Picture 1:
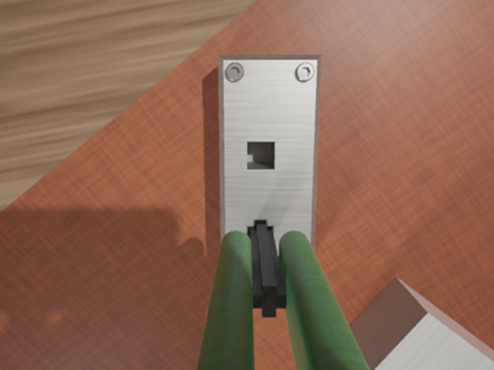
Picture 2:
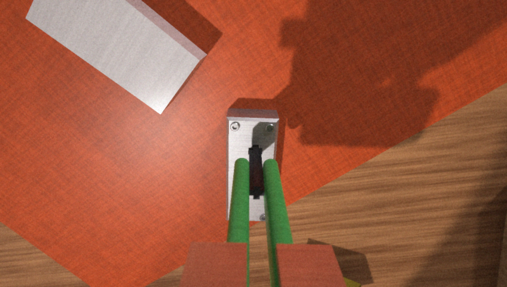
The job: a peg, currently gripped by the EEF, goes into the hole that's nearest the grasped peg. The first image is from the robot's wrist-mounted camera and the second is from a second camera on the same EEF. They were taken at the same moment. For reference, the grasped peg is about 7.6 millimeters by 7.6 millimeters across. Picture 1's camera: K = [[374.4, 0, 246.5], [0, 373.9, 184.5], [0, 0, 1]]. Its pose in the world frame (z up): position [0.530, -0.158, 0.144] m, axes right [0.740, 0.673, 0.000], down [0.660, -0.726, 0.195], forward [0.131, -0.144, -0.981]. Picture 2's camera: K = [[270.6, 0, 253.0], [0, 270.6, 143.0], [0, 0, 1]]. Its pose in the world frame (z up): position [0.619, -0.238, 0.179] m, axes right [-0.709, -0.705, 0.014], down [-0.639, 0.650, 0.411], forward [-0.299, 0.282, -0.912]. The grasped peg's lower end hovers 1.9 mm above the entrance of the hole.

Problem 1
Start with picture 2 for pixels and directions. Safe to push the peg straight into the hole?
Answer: Yes. It's lined up and straight, so guide it straight in.
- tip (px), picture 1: (261, 234)
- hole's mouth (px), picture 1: (260, 232)
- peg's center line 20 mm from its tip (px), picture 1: (264, 257)
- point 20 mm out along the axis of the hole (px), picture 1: (262, 254)
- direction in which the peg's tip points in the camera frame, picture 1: [0.00, -0.19, 0.98]
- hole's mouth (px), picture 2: (255, 151)
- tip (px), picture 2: (255, 152)
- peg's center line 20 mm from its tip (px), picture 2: (255, 167)
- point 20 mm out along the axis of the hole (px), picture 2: (256, 166)
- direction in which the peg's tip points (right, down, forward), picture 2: [-0.01, -0.41, 0.91]
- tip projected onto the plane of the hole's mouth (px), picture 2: (254, 150)
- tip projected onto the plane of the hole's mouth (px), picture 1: (261, 233)
